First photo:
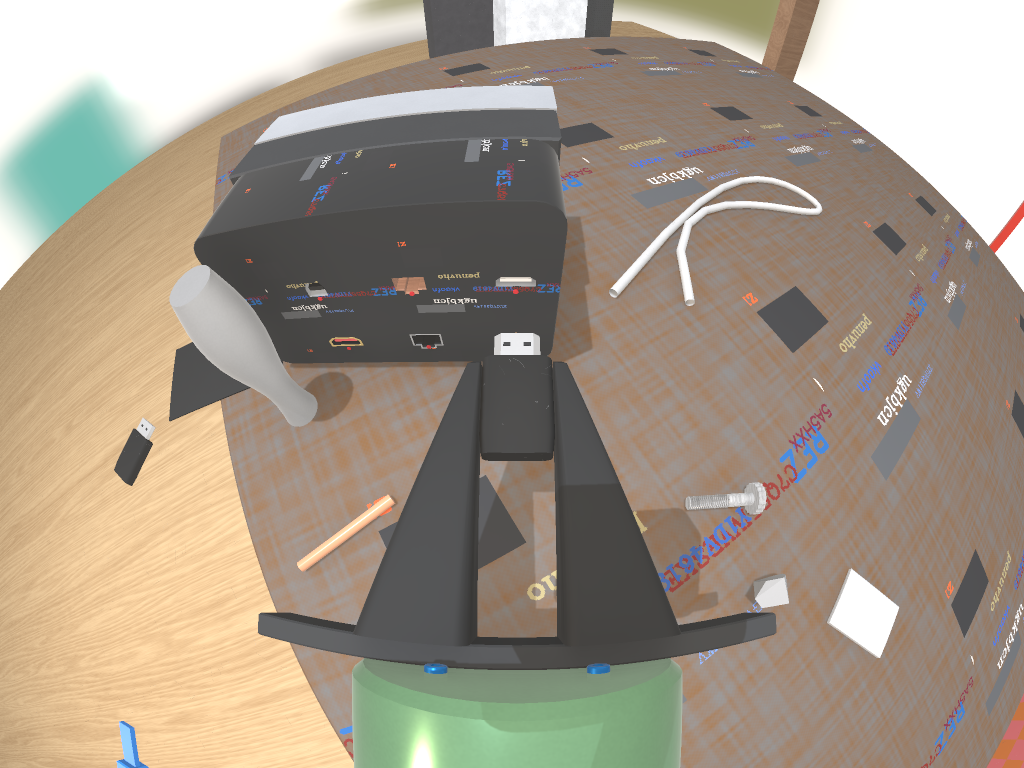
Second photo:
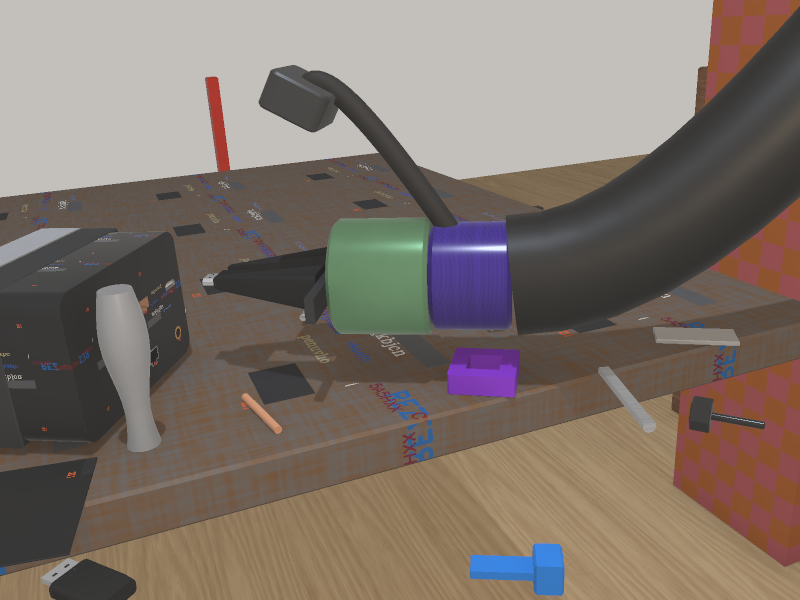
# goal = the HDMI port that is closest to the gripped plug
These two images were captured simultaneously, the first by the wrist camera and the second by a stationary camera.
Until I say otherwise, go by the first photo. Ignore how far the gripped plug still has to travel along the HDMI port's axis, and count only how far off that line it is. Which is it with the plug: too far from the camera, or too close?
Too close to the camera, 3.5 mm.
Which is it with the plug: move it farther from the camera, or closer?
Move it farther from the camera, 3.5 mm.
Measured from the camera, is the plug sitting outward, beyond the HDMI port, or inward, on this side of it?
Inward
